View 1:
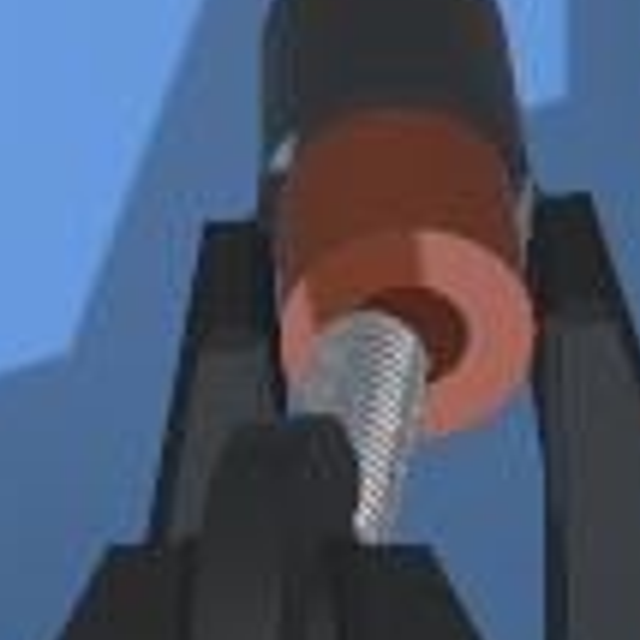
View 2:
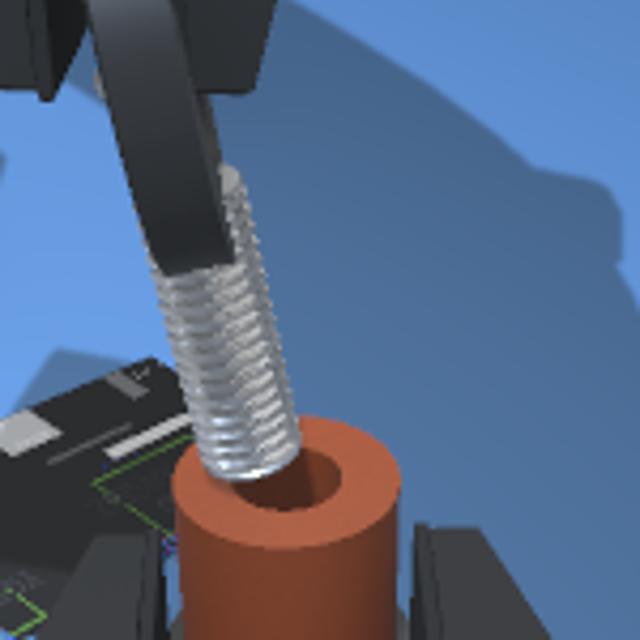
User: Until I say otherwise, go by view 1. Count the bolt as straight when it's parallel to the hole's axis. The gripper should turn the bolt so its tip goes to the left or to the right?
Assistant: So the tip goes to the left.

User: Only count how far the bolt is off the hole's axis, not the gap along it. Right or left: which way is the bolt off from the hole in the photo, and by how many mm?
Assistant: Left, 2.6 mm

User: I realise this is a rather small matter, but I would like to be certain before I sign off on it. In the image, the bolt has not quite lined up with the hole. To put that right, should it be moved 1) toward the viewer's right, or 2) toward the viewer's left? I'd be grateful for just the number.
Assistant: 1

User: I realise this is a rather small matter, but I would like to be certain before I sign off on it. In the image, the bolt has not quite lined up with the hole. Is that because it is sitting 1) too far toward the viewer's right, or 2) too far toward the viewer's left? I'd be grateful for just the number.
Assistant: 2
